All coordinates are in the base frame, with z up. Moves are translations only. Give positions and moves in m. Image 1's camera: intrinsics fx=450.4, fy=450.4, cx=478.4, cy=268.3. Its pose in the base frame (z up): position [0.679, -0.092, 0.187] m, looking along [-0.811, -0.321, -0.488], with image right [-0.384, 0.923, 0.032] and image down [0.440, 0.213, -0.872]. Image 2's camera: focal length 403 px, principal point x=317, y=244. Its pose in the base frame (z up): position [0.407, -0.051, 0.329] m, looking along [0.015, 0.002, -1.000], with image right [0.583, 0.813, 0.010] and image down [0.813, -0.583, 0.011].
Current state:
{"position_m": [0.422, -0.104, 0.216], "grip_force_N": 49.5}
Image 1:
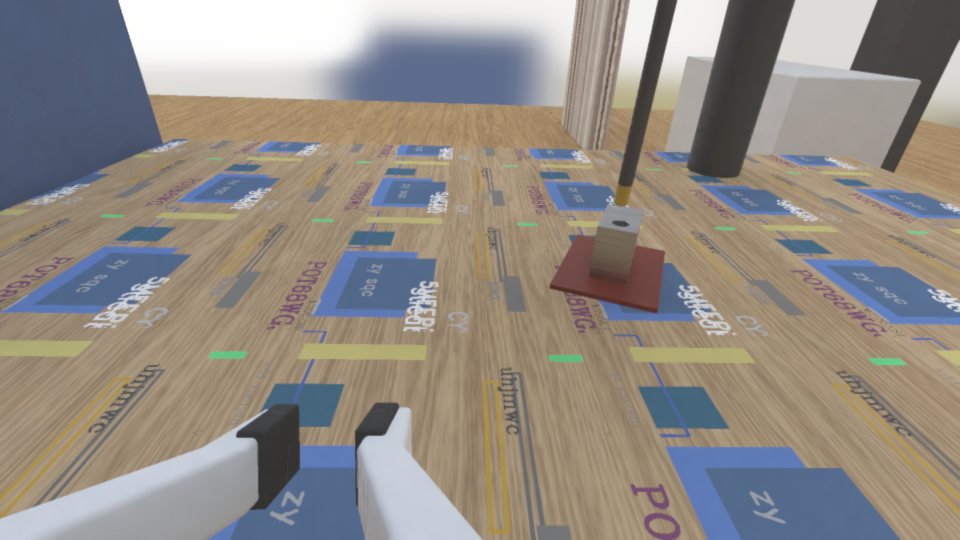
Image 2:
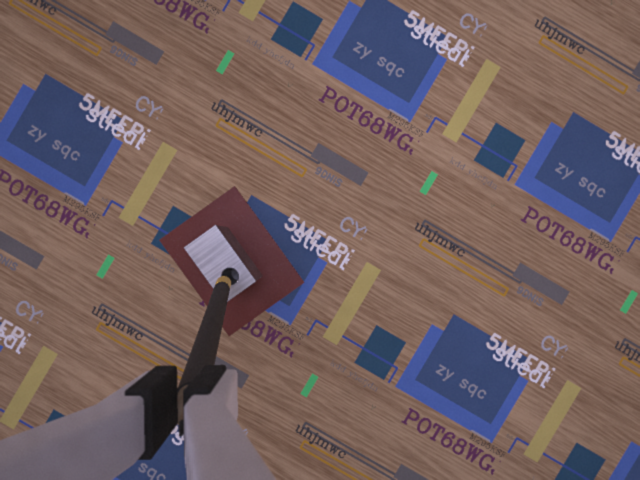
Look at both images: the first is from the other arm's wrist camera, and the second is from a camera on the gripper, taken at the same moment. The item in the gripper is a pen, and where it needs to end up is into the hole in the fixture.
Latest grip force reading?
49.5 N
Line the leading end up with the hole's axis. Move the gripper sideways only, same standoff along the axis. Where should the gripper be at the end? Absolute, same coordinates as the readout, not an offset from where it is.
[0.420, -0.102, 0.216]
